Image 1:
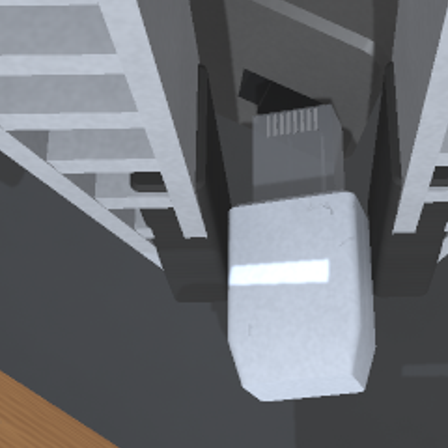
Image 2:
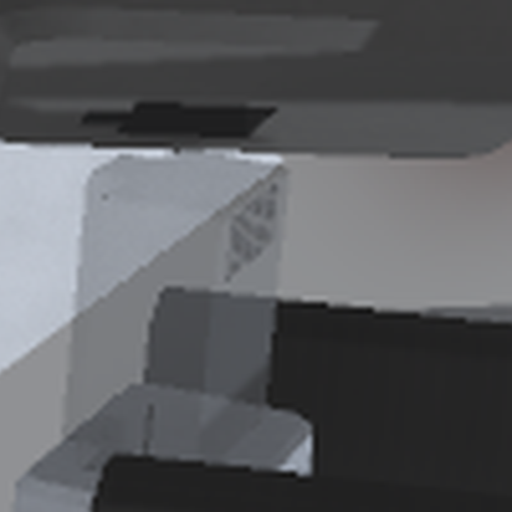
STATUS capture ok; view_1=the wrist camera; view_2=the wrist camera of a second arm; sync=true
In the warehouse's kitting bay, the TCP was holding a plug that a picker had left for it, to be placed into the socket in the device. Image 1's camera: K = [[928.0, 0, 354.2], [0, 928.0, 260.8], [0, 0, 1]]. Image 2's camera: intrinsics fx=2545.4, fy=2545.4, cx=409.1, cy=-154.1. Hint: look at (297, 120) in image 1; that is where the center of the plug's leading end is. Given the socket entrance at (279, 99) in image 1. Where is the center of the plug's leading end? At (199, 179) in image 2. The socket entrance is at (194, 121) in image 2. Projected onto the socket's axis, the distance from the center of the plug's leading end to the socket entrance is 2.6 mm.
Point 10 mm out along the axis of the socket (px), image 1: (253, 151)
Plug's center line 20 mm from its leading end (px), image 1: (301, 246)
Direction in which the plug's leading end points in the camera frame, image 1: [-0.04, -0.92, 0.38]
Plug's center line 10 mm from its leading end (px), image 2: (181, 357)
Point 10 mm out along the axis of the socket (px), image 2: (188, 314)
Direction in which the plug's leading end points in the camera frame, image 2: [0.11, -0.98, -0.14]
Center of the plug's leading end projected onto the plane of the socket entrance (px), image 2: (201, 131)
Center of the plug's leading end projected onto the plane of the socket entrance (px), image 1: (304, 107)
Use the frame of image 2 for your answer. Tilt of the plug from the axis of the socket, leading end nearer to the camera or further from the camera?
Nearer
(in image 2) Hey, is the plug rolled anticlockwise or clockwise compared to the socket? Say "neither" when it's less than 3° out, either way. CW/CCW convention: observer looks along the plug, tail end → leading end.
Anticlockwise
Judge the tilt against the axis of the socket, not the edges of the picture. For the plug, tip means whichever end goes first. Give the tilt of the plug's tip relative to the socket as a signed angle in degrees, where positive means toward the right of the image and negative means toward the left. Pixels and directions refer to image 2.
+4°
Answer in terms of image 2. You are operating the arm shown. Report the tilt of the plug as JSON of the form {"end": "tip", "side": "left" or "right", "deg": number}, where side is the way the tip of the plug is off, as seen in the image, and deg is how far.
{"end": "tip", "side": "right", "deg": 4}
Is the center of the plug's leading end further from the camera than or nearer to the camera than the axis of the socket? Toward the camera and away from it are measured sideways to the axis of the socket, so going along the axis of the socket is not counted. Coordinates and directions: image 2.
Further
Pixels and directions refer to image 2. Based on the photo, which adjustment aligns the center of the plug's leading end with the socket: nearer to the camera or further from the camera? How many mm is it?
3.9 mm nearer
